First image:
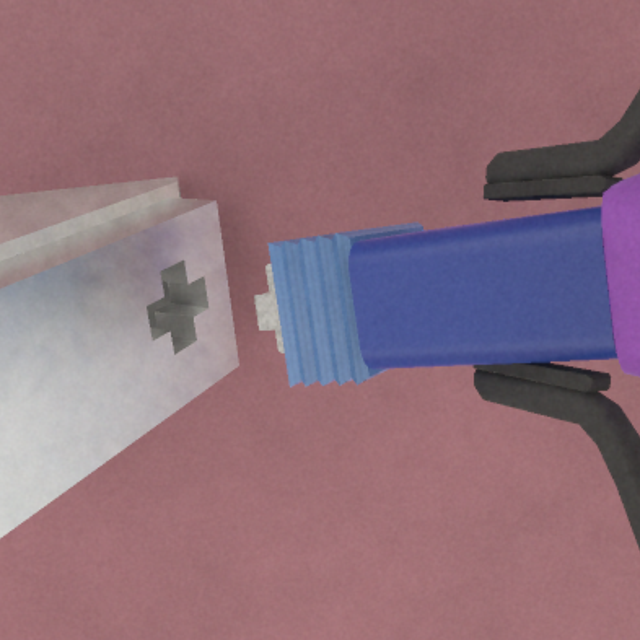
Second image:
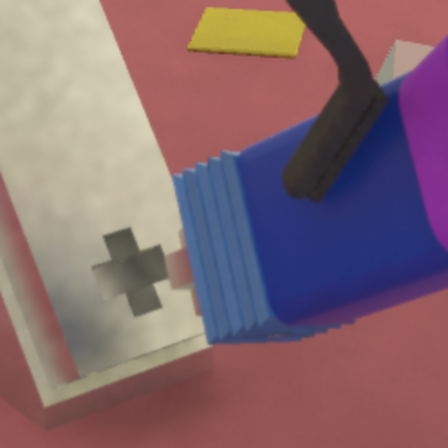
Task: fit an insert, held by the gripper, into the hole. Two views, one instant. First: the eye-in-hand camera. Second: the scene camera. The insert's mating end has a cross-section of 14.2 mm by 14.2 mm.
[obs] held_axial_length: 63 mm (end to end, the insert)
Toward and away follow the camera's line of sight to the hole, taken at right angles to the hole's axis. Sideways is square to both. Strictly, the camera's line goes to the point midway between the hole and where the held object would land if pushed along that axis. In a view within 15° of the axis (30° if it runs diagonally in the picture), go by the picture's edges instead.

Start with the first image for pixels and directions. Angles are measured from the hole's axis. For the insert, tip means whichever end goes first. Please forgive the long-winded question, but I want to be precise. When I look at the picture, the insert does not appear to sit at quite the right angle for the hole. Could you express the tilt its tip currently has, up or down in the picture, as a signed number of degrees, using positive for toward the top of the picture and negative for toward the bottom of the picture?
-11°

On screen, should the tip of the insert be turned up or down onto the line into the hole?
up

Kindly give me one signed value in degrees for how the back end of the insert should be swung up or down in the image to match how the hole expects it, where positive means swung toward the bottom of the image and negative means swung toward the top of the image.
+11°

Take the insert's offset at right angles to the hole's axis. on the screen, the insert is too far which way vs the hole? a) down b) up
b

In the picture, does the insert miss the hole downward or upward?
It misses upward in the picture.

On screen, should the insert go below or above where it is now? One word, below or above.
below

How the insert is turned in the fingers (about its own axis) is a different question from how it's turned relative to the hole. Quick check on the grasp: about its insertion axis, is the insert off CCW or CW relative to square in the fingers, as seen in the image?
CCW

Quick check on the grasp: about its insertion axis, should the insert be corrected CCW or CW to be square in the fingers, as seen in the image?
CW

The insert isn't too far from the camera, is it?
Yes, it is.

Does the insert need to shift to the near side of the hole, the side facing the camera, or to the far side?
near

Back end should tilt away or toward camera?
away

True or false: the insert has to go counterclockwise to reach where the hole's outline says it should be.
True.
